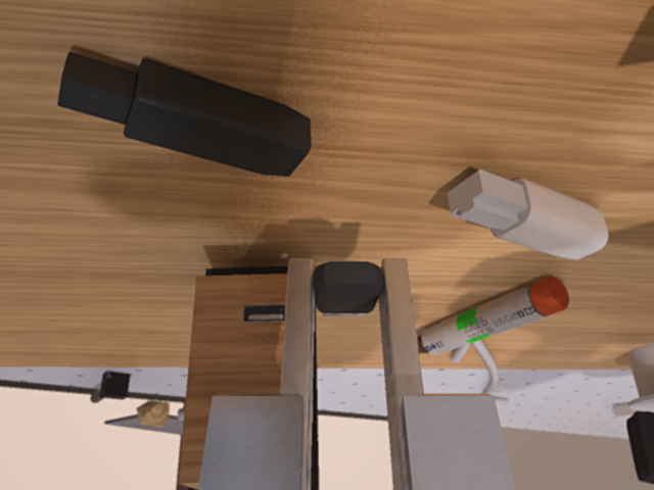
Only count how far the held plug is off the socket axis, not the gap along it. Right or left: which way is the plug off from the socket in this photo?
It's off to the right.

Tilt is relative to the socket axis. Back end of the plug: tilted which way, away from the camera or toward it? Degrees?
Toward the camera, 11°

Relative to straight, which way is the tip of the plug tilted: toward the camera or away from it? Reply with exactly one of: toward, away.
away

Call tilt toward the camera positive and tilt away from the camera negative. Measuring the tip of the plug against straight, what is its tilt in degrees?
-11°

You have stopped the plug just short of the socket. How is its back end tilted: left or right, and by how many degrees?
Left, 2°

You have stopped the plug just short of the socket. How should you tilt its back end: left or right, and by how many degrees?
Right, 2°
